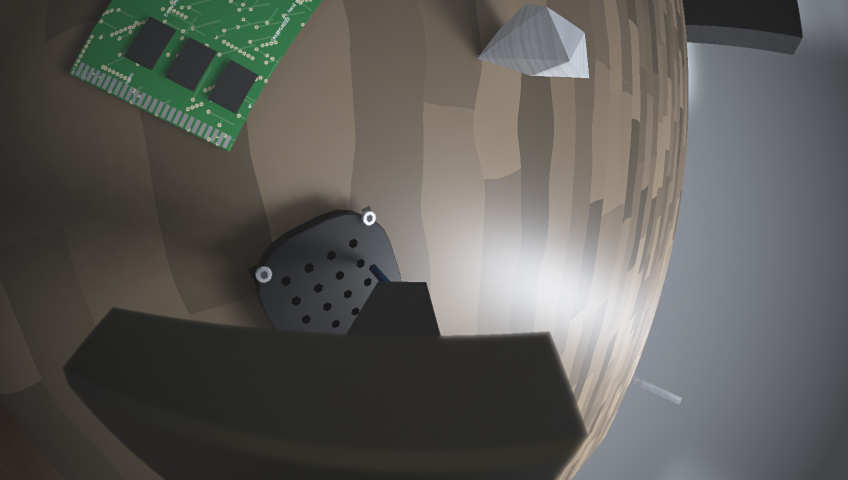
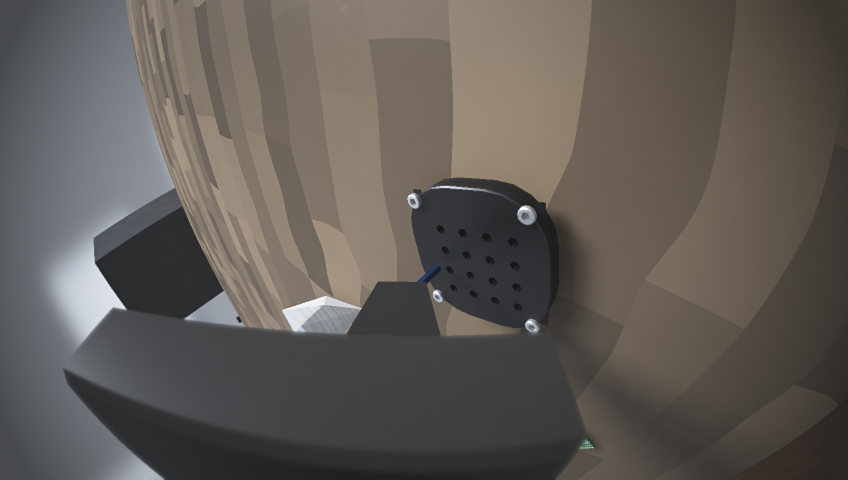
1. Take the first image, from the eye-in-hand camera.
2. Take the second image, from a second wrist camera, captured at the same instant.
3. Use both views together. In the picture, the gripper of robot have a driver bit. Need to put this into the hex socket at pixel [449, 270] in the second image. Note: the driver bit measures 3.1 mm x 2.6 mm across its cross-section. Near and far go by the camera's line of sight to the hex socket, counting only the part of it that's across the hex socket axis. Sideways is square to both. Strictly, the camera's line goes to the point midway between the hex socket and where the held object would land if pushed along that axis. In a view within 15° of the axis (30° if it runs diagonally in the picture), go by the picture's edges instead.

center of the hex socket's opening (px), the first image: [360, 263]
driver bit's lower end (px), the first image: [372, 267]
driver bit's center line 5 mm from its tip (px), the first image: [379, 275]
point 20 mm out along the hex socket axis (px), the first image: [393, 284]
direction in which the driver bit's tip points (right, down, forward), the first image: [-0.53, -0.41, 0.74]
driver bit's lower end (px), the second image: [437, 267]
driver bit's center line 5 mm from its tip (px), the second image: [430, 275]
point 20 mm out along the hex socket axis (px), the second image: [411, 306]
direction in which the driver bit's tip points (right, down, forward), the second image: [0.53, -0.41, 0.74]
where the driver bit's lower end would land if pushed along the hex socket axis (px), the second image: [442, 263]
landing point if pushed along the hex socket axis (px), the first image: [368, 265]
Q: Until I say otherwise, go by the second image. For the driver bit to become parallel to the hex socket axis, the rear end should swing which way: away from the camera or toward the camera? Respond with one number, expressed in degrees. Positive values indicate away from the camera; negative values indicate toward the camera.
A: 10
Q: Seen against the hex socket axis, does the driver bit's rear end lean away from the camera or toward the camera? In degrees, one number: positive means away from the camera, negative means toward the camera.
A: -10
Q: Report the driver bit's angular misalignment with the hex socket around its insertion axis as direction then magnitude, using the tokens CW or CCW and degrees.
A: CW 10
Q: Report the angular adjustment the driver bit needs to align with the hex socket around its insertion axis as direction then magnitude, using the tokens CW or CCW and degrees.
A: CCW 10
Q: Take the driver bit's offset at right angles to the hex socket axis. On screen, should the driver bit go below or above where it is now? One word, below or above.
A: below
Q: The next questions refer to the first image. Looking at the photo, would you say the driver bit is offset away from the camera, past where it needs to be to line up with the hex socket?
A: Yes
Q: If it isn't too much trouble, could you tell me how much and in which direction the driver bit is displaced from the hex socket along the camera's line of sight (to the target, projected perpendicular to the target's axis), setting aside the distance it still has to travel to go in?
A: 3 mm away from the camera
